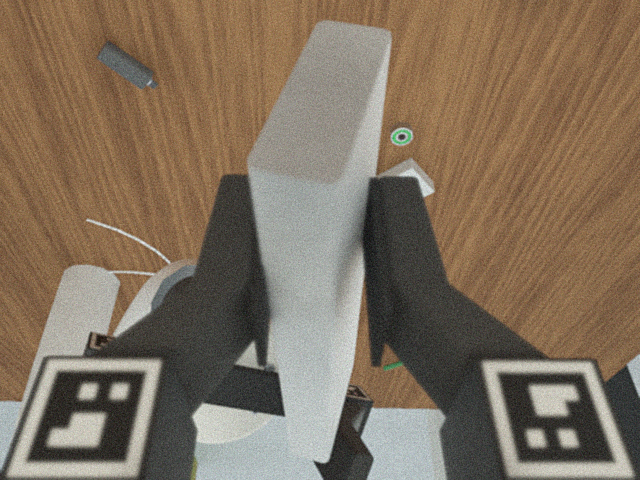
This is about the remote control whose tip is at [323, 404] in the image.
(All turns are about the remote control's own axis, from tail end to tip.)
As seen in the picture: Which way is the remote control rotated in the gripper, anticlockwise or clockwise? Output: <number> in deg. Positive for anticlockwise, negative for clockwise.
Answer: -16

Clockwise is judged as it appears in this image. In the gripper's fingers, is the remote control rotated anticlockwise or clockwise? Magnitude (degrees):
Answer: clockwise, 16°

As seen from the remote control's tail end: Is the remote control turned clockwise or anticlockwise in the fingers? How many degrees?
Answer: clockwise, 16°

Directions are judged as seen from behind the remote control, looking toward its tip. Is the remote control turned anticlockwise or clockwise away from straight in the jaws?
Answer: clockwise
